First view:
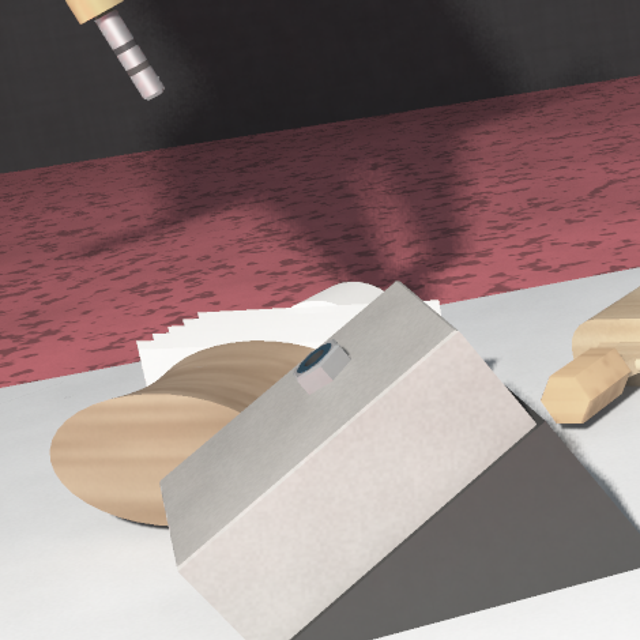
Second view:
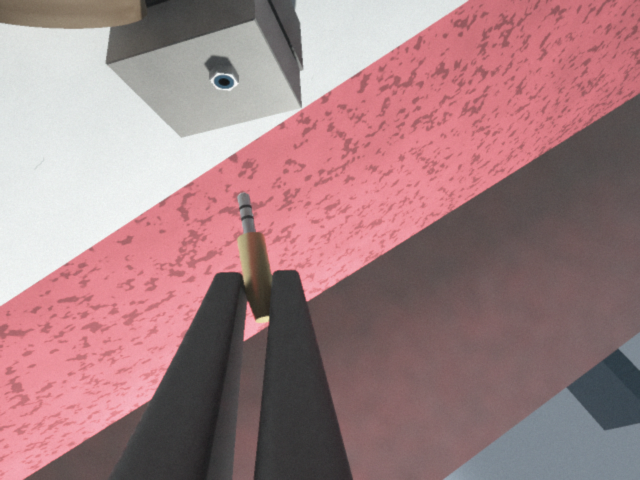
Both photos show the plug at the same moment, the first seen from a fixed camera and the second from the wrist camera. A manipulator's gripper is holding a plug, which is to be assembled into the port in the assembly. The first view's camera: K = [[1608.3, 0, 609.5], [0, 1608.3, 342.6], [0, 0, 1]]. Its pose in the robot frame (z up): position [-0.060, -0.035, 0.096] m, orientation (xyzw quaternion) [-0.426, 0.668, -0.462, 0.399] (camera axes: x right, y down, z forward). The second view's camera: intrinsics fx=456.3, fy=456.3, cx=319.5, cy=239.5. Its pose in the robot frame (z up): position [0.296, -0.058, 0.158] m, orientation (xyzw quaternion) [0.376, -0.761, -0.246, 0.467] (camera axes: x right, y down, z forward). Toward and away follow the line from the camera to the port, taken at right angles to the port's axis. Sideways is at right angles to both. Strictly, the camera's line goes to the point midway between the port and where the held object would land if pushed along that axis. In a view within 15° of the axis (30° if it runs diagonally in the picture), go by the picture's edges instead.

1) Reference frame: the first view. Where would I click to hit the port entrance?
(314, 358)
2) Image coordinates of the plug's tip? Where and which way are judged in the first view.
(155, 95)
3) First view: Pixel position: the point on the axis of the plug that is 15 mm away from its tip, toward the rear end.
(99, 5)
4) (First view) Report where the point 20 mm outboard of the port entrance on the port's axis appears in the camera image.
(229, 262)
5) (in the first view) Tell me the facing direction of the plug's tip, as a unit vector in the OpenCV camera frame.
[0.46, 0.83, 0.33]
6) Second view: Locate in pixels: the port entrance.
(224, 82)
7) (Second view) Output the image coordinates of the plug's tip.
(243, 194)
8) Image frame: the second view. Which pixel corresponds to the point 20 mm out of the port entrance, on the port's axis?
(223, 132)
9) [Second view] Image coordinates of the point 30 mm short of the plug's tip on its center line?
(260, 293)
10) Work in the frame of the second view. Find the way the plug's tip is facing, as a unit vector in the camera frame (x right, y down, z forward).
[-0.22, -0.88, 0.42]
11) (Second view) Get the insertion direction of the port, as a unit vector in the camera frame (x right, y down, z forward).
[-0.07, -0.92, 0.37]
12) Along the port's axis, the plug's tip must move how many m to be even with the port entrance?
0.045 m
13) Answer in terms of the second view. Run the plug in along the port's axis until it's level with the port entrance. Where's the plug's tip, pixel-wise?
(242, 69)
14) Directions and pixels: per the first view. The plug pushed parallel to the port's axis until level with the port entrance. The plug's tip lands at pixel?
(350, 321)
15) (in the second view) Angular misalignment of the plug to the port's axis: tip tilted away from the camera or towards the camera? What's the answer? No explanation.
Away
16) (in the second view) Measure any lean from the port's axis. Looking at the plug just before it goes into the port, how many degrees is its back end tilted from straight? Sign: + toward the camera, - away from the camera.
+4.5°
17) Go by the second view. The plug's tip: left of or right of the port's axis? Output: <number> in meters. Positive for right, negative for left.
+0.006
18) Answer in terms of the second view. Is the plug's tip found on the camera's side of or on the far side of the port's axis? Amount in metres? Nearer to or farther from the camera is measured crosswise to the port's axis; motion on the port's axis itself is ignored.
Camera's side, 0.006 m
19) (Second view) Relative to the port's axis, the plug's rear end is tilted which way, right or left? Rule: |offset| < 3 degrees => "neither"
Right
